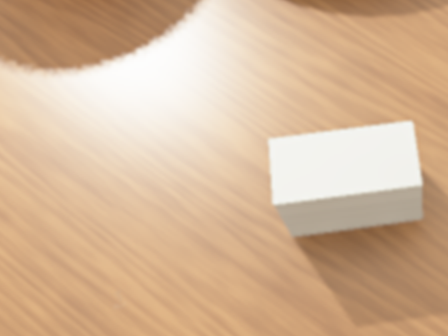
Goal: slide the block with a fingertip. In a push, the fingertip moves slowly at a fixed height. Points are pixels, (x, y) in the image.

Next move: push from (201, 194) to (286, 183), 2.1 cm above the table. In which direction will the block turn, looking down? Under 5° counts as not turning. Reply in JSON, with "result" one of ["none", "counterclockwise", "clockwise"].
{"result": "none"}
